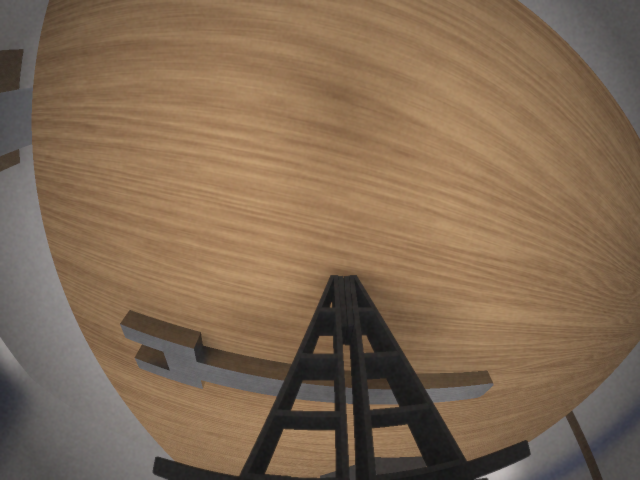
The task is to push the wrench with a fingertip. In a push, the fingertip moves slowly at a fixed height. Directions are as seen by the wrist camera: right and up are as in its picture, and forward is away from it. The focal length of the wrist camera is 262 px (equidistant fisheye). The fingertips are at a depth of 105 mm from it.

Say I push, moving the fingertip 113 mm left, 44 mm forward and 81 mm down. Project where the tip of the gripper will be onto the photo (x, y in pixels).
(174, 380)

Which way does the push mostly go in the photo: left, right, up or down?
left

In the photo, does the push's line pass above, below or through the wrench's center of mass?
Above it

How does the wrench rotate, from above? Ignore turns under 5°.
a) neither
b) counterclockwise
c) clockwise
b

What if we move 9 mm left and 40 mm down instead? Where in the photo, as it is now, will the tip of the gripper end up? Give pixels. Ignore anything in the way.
(320, 373)

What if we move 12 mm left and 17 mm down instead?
(313, 328)

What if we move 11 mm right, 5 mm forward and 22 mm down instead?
(365, 332)

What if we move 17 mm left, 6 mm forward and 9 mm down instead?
(301, 304)

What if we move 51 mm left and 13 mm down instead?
(222, 315)
